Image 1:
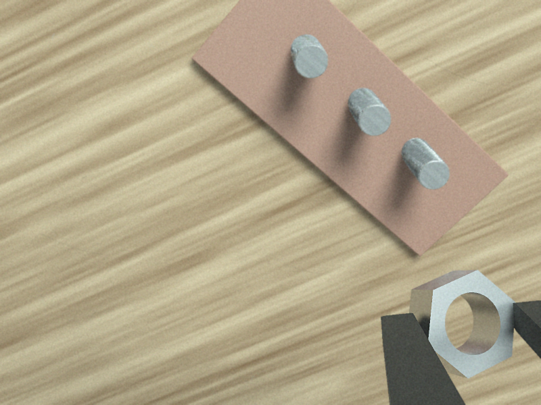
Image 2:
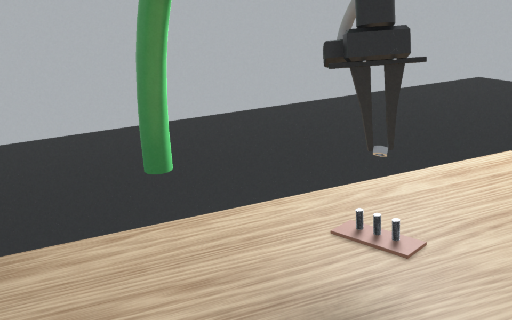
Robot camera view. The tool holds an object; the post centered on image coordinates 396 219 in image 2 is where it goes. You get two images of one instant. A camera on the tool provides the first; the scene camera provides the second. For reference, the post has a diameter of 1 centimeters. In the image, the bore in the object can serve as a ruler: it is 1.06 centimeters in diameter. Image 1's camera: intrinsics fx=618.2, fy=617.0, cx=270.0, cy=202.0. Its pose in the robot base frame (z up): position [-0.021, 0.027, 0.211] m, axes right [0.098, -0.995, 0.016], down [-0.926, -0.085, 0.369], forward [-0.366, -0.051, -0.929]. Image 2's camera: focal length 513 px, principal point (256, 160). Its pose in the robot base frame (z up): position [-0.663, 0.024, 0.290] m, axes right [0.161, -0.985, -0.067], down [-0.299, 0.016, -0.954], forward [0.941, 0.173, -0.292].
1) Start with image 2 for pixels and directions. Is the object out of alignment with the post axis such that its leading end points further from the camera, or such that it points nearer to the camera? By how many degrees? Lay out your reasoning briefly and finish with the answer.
If it were straight, the object would be seen about 73° from end-on
It's seen about 103° from end-on
Its back end leans 103 - 73 = 30° further from the camera, so its leading end points nearer to the camera
Answer: nearer, 30 deg
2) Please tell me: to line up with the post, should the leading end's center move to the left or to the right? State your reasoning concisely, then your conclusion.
Leading end at (379, 154), post at (396, 219)
Gap along the axis ≈ 82.4 mm
Pushed straight on, it lands at (379, 220)
Its miss has a component of 16.4 px to the left
Scale that way ≈ 0.86 px/mm
Offset = 16.4 / 0.86 = 19.1 mm
Answer: right
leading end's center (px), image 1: (447, 320)
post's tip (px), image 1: (434, 175)
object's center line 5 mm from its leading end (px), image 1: (462, 322)
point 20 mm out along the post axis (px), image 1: (453, 199)
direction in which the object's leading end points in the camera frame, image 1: [-0.23, 0.12, 0.97]
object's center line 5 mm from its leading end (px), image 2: (380, 150)
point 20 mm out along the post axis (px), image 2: (396, 204)
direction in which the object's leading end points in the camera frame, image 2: [-0.19, 0.97, -0.18]
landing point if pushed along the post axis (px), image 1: (372, 174)
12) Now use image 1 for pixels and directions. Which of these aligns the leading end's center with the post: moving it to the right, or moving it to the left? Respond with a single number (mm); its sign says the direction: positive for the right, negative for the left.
19.3
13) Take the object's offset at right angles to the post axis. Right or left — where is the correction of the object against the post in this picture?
Right
